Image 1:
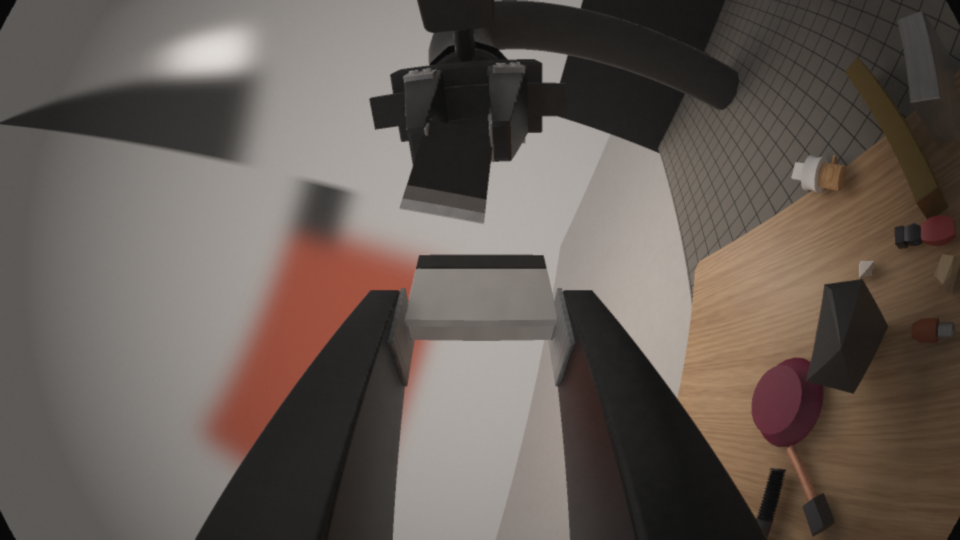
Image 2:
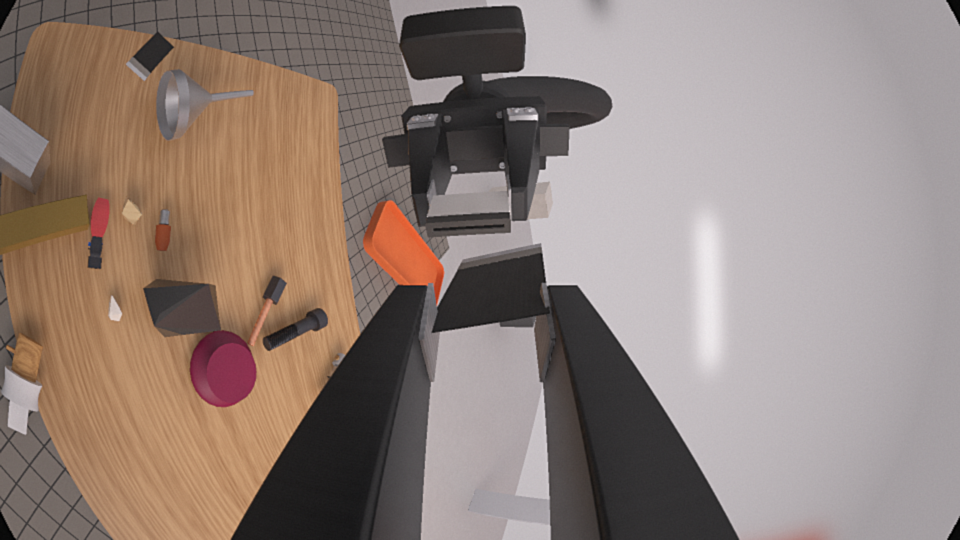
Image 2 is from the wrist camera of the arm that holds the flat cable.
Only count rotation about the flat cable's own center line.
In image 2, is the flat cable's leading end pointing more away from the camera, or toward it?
away
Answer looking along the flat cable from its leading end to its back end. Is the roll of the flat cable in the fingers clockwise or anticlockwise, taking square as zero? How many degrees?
clockwise, 15 deg
